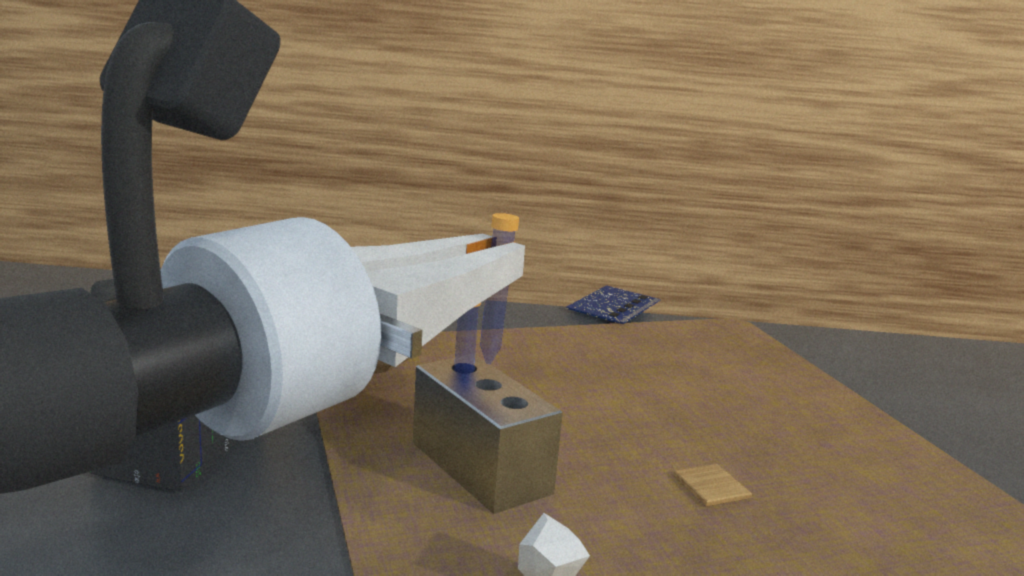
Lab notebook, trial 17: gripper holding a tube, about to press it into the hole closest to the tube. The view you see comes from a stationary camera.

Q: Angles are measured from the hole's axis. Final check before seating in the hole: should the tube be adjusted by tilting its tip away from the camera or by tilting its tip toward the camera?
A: It should be adjusted by tilting its tip 1.8° away from the camera.
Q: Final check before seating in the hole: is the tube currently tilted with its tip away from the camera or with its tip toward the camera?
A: It is tilted with its tip 1.8° toward the camera.
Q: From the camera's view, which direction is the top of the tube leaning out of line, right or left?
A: Right
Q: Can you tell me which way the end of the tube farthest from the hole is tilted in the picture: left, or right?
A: Right
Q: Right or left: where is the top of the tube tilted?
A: right
